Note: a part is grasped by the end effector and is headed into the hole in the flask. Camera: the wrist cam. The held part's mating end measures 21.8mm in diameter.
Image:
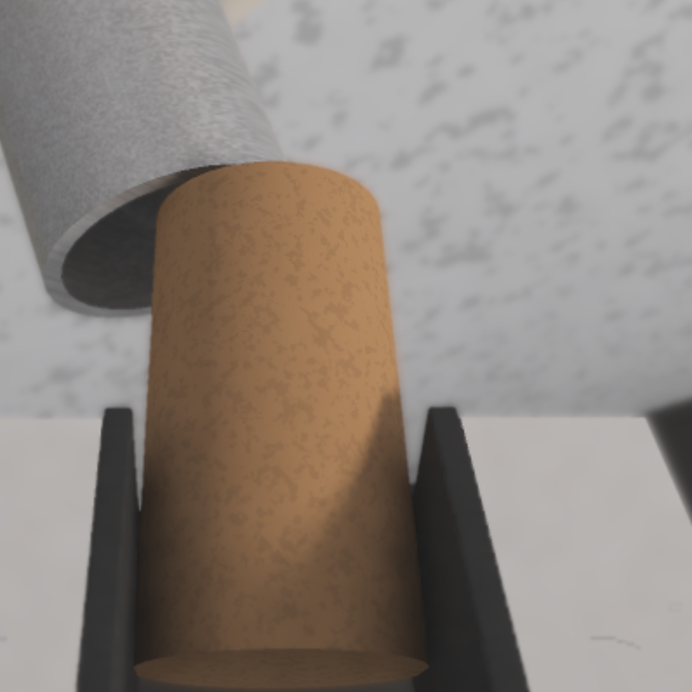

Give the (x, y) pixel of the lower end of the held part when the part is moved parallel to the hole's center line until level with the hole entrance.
(256,193)

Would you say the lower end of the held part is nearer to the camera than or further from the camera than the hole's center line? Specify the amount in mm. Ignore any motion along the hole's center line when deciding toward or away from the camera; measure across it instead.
4 mm nearer

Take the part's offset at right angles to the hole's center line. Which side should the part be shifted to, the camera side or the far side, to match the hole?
The far side, 4 mm.

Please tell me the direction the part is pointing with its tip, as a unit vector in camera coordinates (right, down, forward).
[0.00, -0.94, 0.35]

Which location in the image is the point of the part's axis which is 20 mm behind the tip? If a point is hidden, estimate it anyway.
(273,430)

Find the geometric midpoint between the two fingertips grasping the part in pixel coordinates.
(274,502)

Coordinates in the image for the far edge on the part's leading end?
(281,273)

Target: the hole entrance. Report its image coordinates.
(174,248)

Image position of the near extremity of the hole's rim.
(148,192)

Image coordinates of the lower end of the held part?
(268,223)
